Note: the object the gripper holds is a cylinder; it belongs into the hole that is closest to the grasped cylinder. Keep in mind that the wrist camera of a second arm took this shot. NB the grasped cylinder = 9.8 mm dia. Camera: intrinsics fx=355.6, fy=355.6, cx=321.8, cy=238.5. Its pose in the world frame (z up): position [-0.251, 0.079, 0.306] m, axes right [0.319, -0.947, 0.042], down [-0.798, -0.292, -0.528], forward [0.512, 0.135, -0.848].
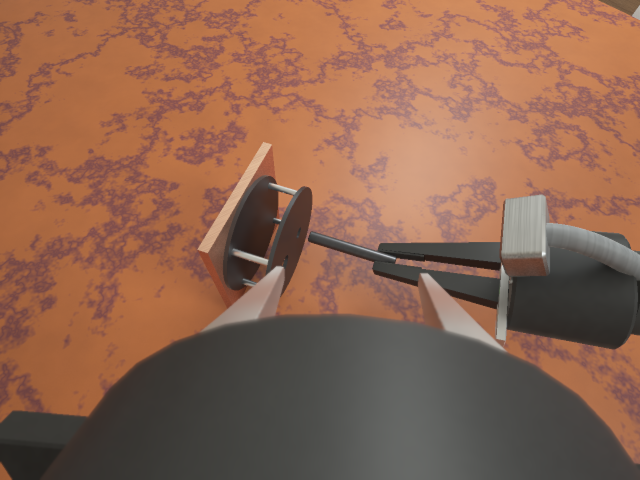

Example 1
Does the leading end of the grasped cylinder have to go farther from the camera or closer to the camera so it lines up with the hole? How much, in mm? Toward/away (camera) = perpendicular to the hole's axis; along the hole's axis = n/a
Unclear from this view: probably between 9.0 mm closer and 9.0 mm farther. I'd look again from closer, or from another side.
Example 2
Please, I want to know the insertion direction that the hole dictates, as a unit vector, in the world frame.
[0.00, 1.00, 0.00]
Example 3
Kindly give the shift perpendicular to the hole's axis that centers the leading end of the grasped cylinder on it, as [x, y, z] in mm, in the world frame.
[0.0, 0.0, 0.0]
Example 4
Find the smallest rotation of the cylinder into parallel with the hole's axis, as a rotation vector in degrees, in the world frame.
[0, 0, 0]
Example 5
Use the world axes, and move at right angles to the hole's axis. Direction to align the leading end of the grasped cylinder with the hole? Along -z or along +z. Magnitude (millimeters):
0.0 mm
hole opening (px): (298, 232)
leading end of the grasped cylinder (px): (309, 236)
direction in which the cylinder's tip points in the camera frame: [-0.95, -0.29, 0.13]
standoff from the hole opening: 9.8 mm
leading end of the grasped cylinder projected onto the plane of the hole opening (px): (298, 232)
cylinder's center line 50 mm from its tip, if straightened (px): (366, 253)
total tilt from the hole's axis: 0 deg
